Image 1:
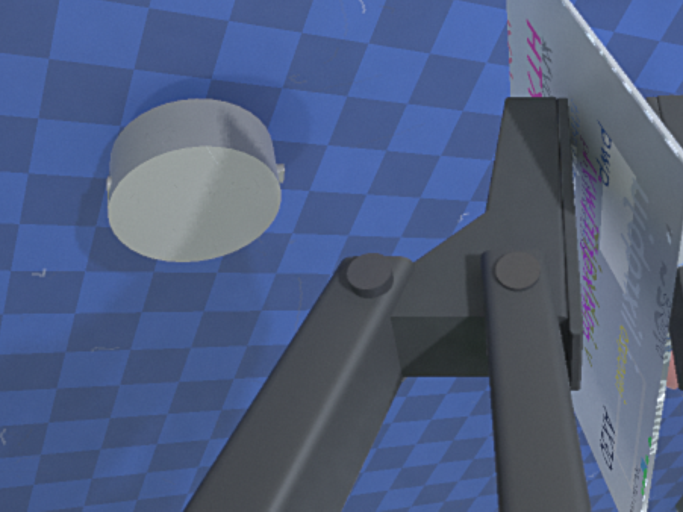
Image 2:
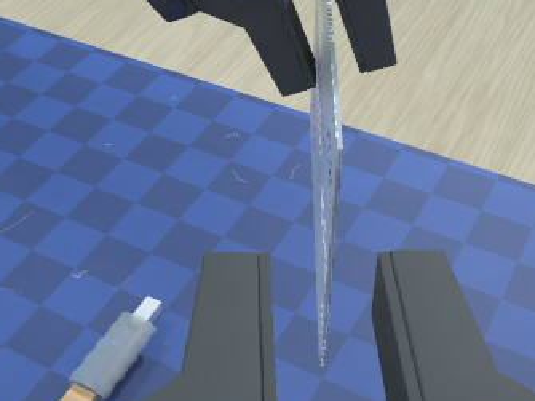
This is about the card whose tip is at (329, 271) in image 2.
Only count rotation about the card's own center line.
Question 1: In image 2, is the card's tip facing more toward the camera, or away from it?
toward

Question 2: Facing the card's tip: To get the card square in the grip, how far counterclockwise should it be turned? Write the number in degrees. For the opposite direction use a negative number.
20

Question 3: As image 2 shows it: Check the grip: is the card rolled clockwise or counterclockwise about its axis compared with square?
clockwise

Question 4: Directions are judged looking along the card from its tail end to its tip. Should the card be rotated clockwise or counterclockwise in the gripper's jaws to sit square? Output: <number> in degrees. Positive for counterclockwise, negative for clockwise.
-20

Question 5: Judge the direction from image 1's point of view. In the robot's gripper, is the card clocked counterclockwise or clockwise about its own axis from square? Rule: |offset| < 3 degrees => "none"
counterclockwise
